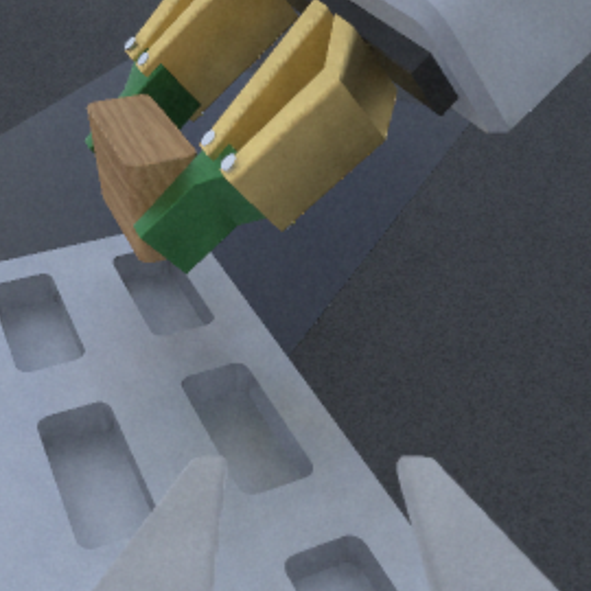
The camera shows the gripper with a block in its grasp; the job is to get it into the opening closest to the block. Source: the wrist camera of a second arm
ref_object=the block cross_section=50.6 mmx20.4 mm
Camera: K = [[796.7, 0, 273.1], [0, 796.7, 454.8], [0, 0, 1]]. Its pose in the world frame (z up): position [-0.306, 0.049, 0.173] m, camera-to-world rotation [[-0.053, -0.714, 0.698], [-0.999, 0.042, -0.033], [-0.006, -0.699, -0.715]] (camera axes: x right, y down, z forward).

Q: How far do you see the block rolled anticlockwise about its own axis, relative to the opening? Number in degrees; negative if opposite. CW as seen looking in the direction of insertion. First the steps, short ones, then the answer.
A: Across its leading end, its midline runs from (119, 227) to (182, 214)
Matched to the opening, that would run from (119, 227) to (181, 213)
So it's rolled about 2° clockwise
Answer: -2
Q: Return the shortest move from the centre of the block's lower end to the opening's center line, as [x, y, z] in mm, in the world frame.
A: [0.1, -0.4, 0.0]
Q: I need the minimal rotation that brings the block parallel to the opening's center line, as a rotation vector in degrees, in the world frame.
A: [1, -2, 0]
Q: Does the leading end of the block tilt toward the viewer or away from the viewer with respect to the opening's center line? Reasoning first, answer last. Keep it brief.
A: If it were straight, the block would be seen about 61° from end-on
It's seen about 63° from end-on
Its tail end leans 63 - 61 = 2° away from the viewer, so its leading end points toward the viewer
Answer: Toward
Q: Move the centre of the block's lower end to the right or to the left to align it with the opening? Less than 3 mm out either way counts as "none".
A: none
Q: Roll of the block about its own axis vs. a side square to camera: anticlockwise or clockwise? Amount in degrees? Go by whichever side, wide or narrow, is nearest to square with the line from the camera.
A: 12 degrees anticlockwise
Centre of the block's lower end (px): (151, 220)
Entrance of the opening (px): (160, 288)
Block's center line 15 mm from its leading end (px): (144, 174)
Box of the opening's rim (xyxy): [109, 244, 217, 338]
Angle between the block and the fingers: 50 degrees
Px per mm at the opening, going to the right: 3.0
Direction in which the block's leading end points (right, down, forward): [0.02, 0.72, 0.69]
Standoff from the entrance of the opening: 25.1 mm
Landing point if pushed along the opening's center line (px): (159, 288)
